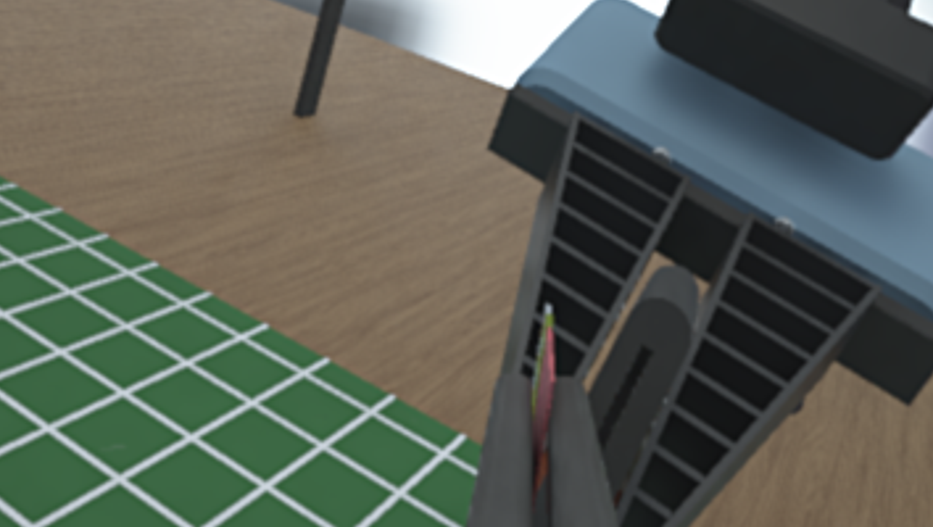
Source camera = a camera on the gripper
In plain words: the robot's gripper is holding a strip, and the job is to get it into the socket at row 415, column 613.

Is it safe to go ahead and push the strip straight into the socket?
No. Swing the strip's back end 10.2° to the left and 9.8° toward the top of the picture, pivoting on its leading end. Roll it 18.7° clockwise, as seen from its back end. Move the strip 11.2 mm to the right and 6.7 mm toward the bottom of the picture. Then guide it straight in.
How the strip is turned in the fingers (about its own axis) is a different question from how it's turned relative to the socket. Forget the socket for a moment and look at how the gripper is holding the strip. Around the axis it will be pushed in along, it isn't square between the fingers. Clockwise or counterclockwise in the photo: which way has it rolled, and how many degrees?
clockwise, 8.5 degrees
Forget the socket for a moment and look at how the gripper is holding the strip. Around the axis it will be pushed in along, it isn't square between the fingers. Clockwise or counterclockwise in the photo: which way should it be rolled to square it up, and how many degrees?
counterclockwise, 8.5 degrees
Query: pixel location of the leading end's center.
(537, 376)
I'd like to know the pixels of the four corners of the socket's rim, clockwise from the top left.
(642, 346), (652, 352), (583, 487), (573, 479)
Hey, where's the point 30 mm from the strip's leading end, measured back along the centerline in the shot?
(538, 468)
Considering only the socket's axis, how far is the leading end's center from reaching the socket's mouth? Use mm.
Hard to tell when looking along the axis: probably 0 to 18 mm. A side view would settle it.
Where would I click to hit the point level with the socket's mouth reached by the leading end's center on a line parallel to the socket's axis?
(544, 367)
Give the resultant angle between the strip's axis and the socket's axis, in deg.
14.2°
